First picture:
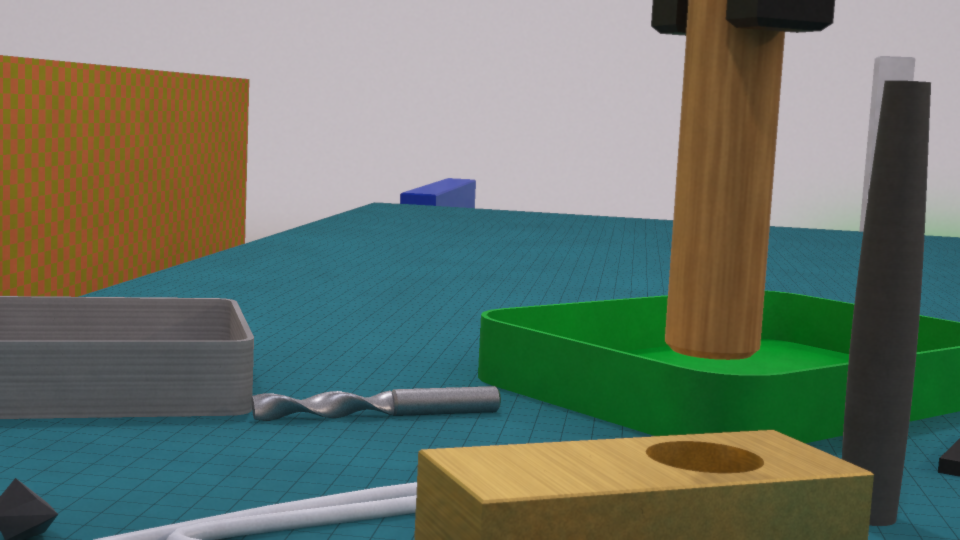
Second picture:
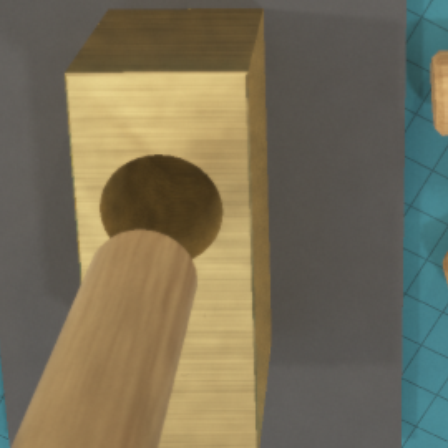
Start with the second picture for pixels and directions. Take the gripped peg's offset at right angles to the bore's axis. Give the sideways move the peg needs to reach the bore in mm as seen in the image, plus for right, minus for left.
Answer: -0.8 mm
